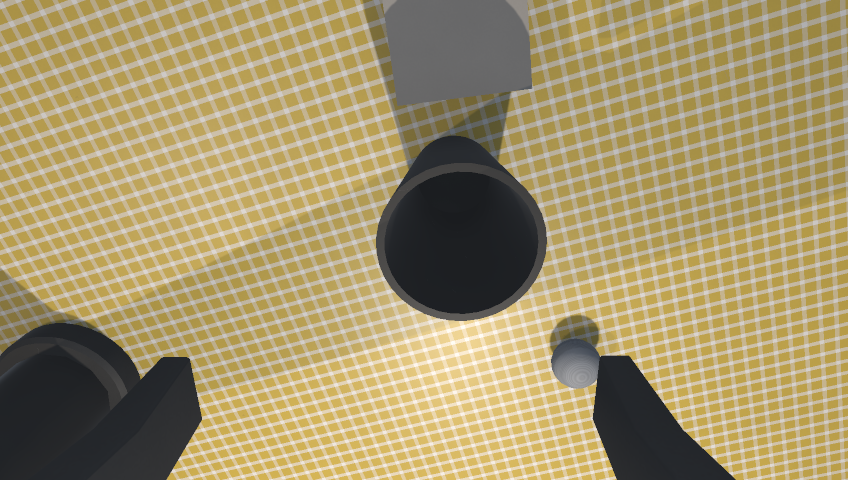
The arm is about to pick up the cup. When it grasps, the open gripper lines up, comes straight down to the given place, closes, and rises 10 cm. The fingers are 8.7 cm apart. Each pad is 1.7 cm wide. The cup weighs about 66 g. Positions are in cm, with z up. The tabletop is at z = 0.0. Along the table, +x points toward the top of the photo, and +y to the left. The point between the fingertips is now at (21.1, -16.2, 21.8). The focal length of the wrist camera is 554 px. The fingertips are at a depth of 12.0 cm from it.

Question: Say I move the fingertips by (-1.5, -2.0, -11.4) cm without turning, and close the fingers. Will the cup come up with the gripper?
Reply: Yes
